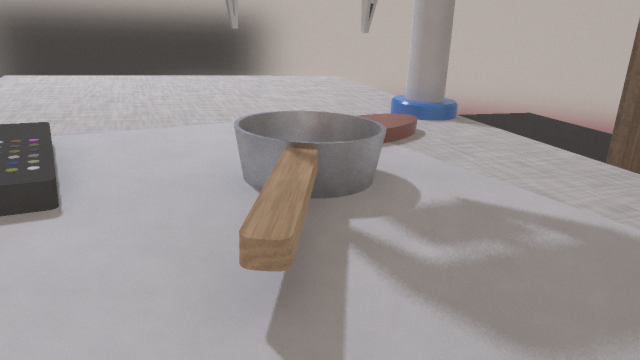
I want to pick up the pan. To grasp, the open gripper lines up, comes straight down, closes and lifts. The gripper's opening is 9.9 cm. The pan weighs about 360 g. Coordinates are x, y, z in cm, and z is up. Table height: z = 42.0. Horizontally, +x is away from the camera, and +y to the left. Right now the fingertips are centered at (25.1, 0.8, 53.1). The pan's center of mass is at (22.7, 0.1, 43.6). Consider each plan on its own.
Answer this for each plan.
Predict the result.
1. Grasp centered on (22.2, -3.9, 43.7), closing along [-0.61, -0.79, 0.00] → It swings in the fingers, since they grip too far from its center of mass.
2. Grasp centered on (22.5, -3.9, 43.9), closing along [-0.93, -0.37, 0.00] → It swings in the fingers, since they grip too far from its center of mass.
